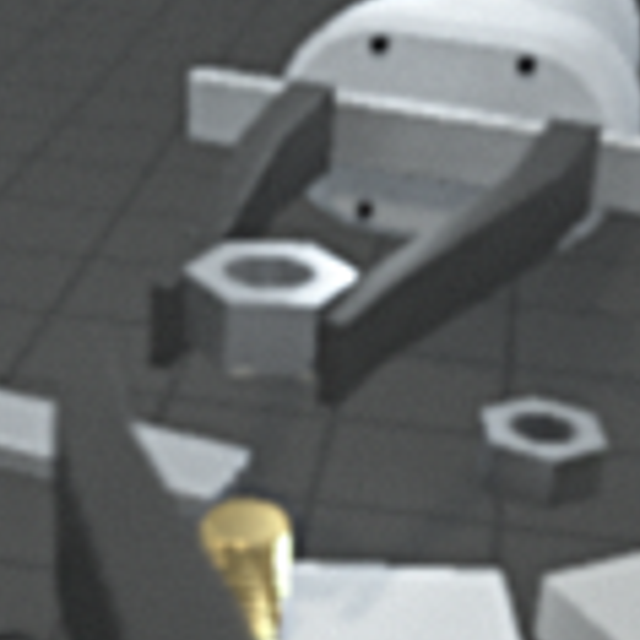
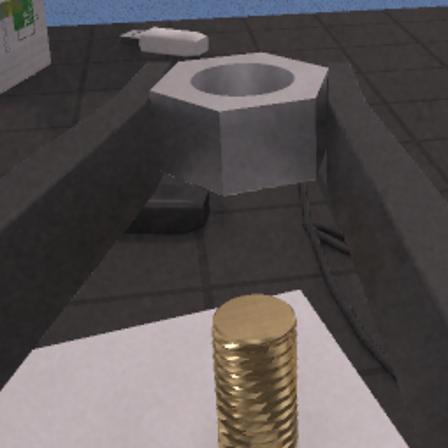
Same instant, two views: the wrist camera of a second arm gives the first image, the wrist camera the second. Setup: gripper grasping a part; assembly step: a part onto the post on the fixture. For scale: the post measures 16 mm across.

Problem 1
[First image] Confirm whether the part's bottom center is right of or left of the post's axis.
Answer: Right

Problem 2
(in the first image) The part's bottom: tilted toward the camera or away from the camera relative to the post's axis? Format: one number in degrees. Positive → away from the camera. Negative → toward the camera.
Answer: 0

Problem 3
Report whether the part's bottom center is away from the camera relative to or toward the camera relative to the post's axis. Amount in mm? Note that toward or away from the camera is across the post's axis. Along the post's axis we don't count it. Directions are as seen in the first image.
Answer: Away, 4.6 mm

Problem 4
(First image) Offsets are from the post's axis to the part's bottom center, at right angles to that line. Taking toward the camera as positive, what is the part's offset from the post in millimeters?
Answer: -4.6 mm

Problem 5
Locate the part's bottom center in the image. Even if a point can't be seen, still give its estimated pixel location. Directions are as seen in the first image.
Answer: [266, 343]

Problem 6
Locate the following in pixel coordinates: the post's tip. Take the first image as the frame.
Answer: [246, 521]

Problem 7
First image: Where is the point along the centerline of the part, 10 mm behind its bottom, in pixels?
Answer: [269, 291]

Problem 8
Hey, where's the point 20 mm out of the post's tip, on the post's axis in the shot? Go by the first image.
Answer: [252, 425]

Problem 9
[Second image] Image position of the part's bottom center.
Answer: [245, 156]

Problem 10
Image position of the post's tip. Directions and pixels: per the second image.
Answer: [254, 316]

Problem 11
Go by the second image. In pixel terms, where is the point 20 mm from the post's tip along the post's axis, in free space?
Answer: [250, 219]

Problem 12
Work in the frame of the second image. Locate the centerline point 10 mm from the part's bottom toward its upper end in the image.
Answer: [243, 100]

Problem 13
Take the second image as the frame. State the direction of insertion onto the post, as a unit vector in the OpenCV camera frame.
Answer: [0.00, 0.94, 0.34]

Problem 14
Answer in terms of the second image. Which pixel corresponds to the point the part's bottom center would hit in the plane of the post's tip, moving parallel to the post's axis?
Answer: [251, 332]

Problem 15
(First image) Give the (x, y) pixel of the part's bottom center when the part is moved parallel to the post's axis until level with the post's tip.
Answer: [255, 509]

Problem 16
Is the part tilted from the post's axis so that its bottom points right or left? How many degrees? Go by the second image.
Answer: 0 degrees
